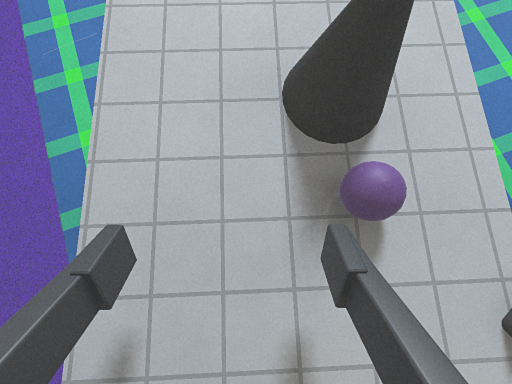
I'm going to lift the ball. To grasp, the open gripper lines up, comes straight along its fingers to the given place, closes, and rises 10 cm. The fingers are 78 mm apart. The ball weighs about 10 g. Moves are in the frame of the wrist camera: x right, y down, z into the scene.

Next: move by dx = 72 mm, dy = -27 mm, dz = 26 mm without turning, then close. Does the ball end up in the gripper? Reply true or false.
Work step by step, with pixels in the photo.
Open fingertips: (297, 179) and (447, 179)
Their height above the table: 21 mm
Way in: clear.
The fingers overlap it by 16 mm from their tips.
Width at the pads: 31 mm
Once gripped, the pads press on it about 5° from head-on.
Weight: about 10 g
Center of mass: (371, 191)
The pads can hold that.
Answer: true

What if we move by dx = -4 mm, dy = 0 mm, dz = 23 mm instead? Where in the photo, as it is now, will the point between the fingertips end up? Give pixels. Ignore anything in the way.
(225, 232)

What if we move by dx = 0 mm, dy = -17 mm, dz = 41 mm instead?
(236, 197)

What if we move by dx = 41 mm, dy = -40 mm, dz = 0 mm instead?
(329, 145)

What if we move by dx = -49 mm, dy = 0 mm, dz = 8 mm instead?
(117, 238)
